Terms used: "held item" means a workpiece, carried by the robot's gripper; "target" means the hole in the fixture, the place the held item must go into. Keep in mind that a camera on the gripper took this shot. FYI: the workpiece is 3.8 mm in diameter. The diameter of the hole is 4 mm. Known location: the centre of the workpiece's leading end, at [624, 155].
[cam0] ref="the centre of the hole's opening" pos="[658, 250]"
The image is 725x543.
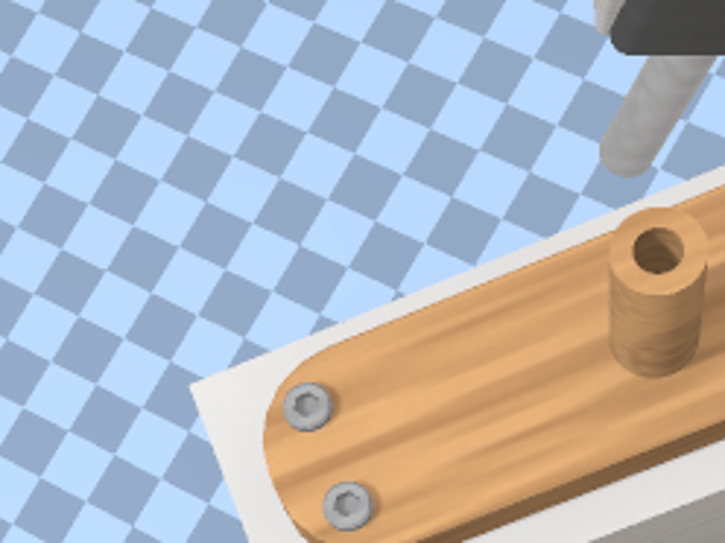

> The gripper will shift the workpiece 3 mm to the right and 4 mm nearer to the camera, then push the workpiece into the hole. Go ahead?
No. That move goes the wrong way. Tilt the workpiece's tail end 14° to the left, pivoting on its lower end. Move the workpiece 3 mm to the right and 4 mm further from the camera. Then guide it straight in.
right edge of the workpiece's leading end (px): [652, 157]
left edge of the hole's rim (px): [632, 250]
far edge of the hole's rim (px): [659, 227]
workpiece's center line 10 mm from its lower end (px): [665, 86]
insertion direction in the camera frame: [0.25, 0.26, 0.93]
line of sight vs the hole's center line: 23°
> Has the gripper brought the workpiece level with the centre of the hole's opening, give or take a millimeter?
no
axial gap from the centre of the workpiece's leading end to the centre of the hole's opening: 27 mm
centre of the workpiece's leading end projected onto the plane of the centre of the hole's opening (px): [622, 298]
